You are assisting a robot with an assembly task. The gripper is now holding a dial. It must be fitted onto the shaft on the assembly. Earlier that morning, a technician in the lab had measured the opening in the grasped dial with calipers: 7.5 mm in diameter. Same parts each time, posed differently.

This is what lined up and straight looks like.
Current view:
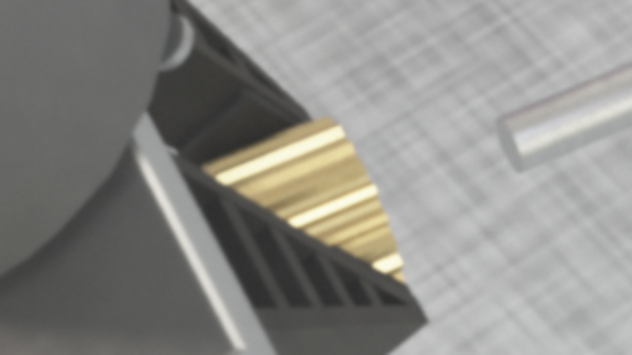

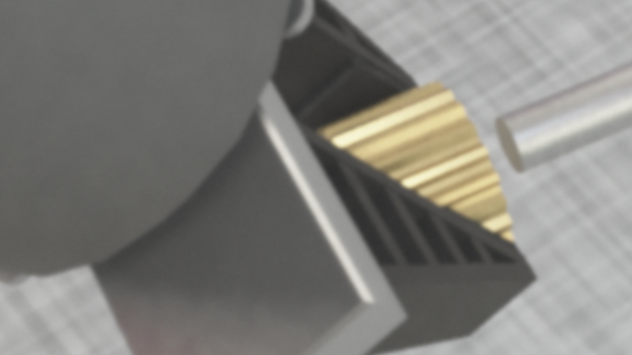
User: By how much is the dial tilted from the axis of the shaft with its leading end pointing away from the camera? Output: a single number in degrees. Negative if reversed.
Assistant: 0

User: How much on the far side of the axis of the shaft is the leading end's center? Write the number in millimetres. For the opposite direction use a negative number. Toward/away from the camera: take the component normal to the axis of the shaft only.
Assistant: 4.1

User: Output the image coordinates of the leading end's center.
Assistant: (471, 168)

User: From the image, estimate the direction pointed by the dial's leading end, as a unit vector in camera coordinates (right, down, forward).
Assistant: [0.88, -0.41, 0.26]

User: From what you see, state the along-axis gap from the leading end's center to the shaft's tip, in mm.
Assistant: 4.3 mm

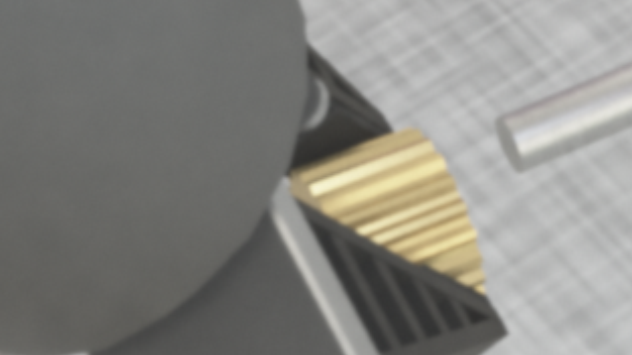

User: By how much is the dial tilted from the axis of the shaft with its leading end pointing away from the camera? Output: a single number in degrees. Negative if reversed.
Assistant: 2

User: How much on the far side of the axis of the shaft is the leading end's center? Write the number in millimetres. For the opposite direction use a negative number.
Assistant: 2.7

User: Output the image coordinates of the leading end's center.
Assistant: (444, 216)

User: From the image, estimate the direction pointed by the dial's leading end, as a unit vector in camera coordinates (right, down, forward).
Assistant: [0.88, -0.37, 0.30]

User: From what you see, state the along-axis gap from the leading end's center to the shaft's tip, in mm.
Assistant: 9.8 mm

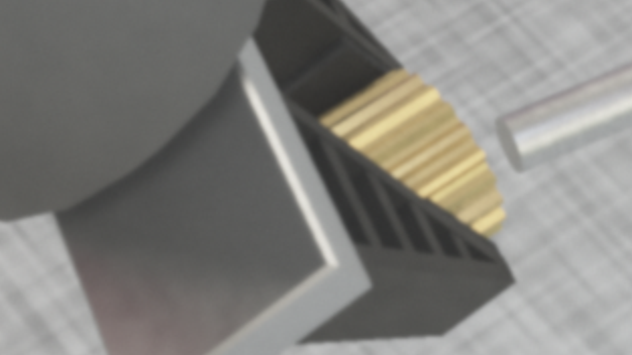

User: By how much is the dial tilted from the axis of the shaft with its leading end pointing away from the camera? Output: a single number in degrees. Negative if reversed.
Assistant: 6

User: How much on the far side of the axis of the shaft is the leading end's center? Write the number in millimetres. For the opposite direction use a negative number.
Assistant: 1.4

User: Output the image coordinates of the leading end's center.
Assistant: (446, 151)

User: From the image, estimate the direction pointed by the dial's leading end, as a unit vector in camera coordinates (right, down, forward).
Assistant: [0.77, -0.54, 0.34]

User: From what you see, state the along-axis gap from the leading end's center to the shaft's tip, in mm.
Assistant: 6.8 mm

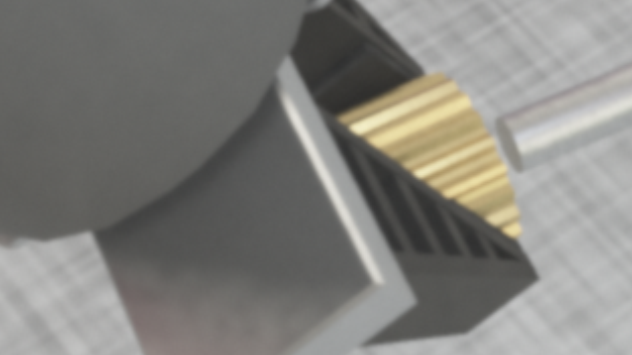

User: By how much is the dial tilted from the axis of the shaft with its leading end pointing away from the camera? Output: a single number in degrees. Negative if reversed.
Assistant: 1

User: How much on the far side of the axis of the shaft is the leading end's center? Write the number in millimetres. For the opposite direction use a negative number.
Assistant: 0.0

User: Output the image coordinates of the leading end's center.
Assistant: (474, 159)

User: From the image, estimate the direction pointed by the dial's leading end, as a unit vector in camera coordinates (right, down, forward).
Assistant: [0.86, -0.43, 0.29]

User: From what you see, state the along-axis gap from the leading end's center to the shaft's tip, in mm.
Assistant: 4.5 mm

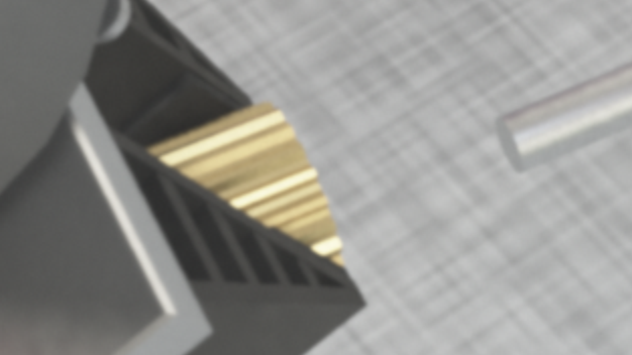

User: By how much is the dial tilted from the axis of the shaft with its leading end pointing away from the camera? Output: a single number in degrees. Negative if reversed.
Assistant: 2

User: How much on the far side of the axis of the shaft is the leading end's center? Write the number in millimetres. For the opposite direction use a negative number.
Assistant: 5.3

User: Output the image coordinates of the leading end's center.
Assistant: (303, 190)

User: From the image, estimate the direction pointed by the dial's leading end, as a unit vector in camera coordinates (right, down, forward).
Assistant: [0.87, -0.39, 0.30]

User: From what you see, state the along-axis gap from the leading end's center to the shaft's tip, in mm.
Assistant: 23.4 mm
